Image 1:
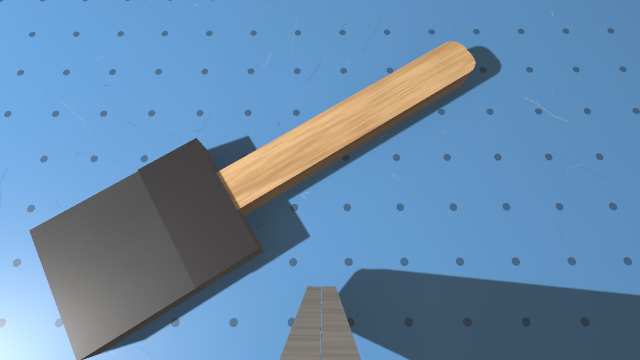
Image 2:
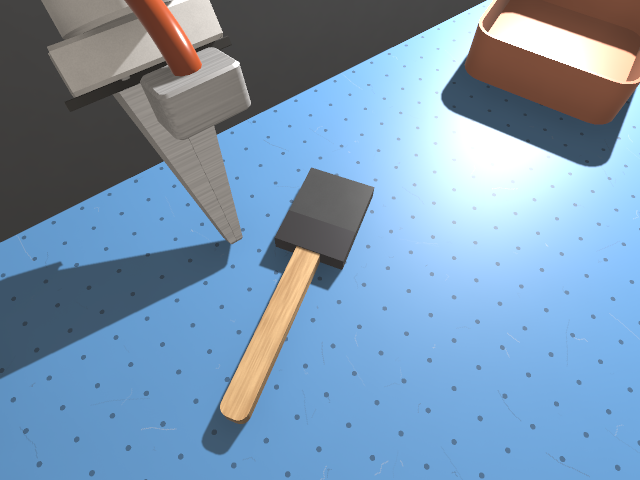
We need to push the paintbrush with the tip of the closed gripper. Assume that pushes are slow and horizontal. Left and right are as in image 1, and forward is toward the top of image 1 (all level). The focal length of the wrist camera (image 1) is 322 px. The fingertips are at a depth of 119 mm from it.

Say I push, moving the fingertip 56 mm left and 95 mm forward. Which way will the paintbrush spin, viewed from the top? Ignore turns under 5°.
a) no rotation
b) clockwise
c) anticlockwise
c

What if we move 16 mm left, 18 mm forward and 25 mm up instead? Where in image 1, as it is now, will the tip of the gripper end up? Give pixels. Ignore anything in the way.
(268, 246)

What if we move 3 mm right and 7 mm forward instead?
(328, 282)
